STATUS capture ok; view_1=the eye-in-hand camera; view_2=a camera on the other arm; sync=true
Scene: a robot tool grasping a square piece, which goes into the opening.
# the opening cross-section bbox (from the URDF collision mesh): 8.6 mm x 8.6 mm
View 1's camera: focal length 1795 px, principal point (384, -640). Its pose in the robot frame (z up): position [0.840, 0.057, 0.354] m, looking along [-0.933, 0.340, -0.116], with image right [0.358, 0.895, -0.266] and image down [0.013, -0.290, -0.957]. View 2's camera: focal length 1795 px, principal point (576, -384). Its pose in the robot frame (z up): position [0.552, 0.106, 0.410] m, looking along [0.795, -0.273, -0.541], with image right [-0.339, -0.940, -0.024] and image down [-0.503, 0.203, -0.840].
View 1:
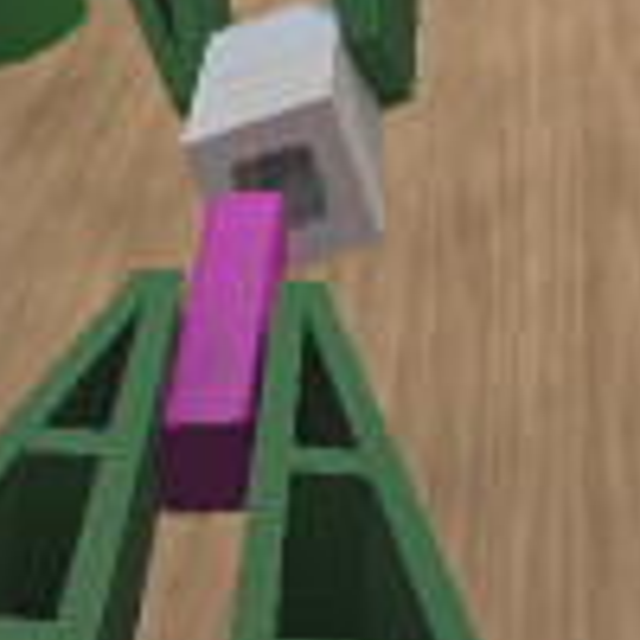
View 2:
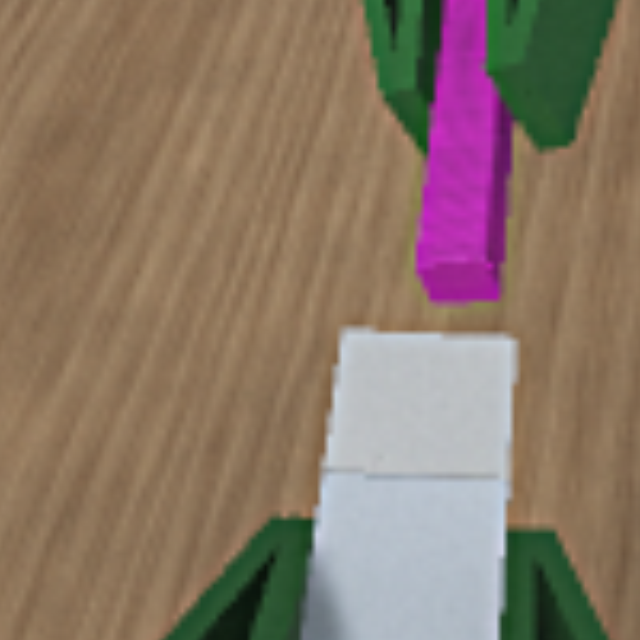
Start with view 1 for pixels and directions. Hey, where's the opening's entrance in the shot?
(281, 193)

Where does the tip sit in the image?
(248, 229)

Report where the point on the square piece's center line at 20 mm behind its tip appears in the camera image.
(227, 348)

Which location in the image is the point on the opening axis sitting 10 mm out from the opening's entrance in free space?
(274, 243)

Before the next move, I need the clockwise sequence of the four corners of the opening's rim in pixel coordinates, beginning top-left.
(229, 168), (306, 142), (333, 218), (257, 244)

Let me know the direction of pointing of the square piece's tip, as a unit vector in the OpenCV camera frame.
[0.02, -0.05, 1.00]

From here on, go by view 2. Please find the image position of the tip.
(458, 282)

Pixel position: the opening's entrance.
(429, 379)

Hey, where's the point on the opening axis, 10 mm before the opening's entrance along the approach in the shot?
(437, 287)

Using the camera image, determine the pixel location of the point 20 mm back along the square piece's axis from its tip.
(473, 120)

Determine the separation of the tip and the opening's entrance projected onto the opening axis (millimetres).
9.5

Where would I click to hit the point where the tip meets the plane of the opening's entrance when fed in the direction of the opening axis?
(450, 370)

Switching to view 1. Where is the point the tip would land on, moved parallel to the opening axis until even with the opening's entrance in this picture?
(256, 183)

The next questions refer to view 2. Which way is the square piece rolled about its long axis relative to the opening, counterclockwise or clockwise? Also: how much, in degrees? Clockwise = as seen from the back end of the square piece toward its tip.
15° clockwise

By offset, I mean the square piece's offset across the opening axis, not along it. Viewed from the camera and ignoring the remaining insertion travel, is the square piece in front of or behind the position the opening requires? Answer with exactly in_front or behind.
in_front

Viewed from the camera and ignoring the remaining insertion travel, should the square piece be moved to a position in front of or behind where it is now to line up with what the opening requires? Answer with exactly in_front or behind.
behind

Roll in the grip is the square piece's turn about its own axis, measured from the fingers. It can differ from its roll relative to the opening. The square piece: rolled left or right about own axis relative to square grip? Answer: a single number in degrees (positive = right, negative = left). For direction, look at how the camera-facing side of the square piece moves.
8

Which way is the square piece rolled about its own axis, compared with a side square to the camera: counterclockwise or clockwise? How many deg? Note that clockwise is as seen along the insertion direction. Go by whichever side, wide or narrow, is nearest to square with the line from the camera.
Can't tell exactly from this view: probably between 39° clockwise and 1° clockwise. A closer look or another angle would help.

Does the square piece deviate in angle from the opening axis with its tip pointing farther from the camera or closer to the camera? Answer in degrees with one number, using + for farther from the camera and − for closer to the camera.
0
